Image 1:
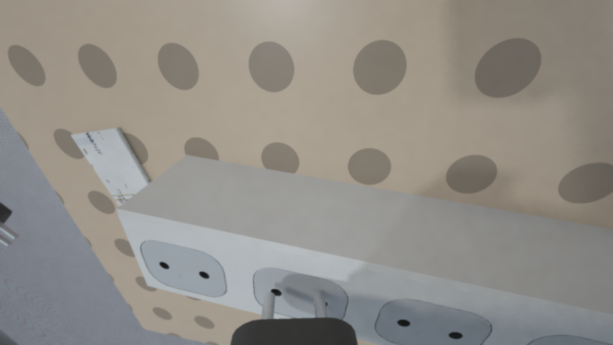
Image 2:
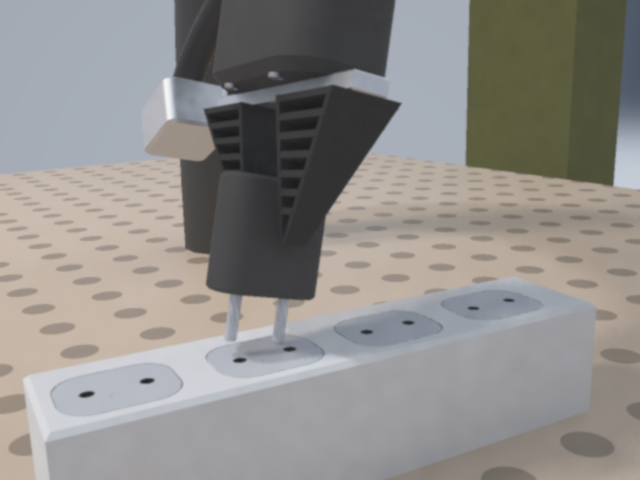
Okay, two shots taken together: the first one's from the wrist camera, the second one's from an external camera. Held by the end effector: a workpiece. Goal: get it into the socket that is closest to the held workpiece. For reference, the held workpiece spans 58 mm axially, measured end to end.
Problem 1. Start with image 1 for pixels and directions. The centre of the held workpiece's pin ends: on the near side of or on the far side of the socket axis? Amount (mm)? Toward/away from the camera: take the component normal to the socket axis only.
Near side, 6 mm
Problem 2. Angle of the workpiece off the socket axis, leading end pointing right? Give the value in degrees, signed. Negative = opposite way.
-13
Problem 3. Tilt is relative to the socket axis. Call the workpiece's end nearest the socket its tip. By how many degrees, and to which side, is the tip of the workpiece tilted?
13° to the left
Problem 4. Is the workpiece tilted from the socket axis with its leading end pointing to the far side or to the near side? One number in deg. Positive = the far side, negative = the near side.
9
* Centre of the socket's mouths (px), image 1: (298, 297)
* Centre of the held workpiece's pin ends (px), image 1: (294, 294)
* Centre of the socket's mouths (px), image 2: (265, 354)
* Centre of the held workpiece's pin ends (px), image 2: (254, 341)
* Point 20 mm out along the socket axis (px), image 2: (262, 300)
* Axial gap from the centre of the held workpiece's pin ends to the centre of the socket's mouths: 3 mm
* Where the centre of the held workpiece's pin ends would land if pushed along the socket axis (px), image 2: (254, 349)
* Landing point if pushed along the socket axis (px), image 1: (296, 287)
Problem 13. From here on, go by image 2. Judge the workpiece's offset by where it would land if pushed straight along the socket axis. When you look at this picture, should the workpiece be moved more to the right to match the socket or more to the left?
right
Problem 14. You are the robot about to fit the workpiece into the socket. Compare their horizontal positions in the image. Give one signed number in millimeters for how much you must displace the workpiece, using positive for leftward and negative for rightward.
-4 mm
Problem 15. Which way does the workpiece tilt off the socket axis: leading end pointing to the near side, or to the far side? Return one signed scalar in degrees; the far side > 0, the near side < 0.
-12
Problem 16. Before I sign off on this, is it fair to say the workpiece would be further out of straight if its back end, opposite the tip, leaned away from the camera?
Yes
